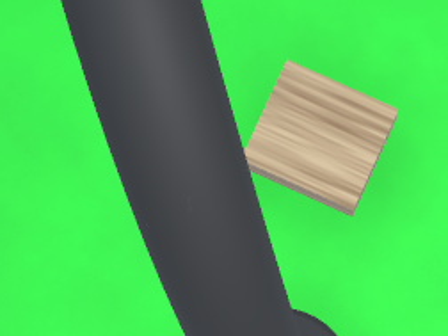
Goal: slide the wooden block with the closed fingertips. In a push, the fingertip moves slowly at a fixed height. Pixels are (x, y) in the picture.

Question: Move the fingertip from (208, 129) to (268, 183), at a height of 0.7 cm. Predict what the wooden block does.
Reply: It slides, and turns counterclockwise by about 35° (seen from above).
